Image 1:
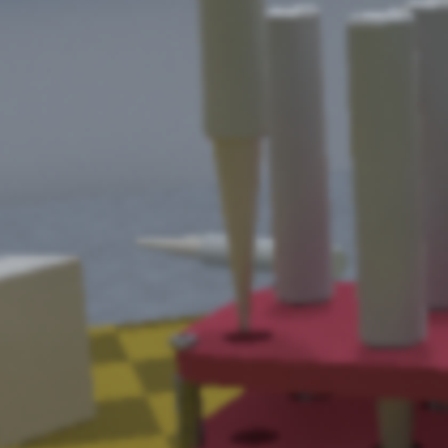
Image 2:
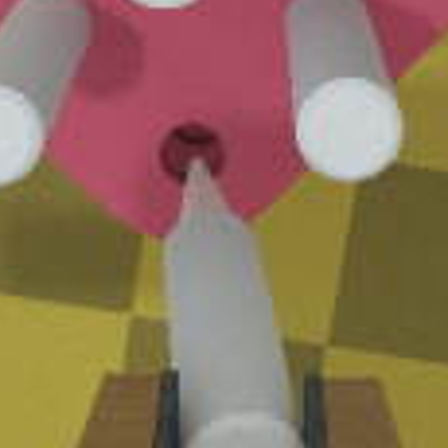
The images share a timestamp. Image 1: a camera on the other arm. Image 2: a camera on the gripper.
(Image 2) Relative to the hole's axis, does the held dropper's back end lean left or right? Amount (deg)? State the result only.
Right, 5°
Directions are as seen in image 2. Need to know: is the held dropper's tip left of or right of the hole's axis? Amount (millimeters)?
Right, 0.8 mm
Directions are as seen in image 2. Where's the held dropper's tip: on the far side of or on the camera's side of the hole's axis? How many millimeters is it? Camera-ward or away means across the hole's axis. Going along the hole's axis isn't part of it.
Far side, 0.7 mm
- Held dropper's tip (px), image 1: (244, 329)
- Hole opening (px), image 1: (248, 336)
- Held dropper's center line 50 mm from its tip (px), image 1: (233, 57)
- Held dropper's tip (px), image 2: (197, 163)
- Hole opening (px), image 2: (192, 154)
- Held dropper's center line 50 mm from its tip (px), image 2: (217, 295)
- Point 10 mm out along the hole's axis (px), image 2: (189, 175)
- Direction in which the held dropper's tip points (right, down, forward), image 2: [-0.06, -0.20, 0.98]
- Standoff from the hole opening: 1.6 mm
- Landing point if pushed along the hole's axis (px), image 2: (197, 160)
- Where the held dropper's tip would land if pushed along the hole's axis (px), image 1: (245, 338)
